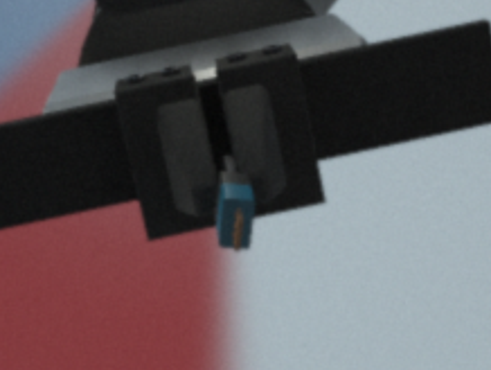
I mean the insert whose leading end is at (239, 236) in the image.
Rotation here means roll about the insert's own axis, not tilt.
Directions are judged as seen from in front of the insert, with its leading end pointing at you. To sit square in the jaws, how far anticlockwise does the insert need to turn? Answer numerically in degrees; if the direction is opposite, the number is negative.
18
